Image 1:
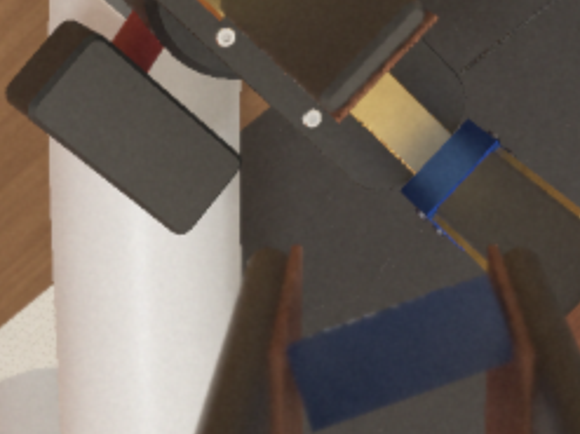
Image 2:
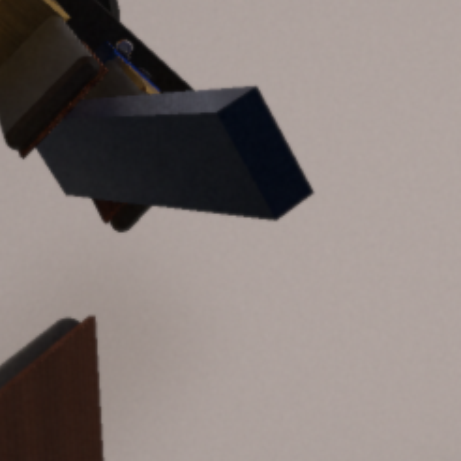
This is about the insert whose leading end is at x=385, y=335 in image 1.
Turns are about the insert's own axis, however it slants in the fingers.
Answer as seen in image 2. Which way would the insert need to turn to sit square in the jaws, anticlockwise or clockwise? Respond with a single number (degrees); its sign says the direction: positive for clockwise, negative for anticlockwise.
-19
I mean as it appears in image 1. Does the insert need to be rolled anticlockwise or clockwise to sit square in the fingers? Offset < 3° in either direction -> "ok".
Clockwise
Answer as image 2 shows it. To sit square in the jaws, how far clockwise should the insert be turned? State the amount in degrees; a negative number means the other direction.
-19
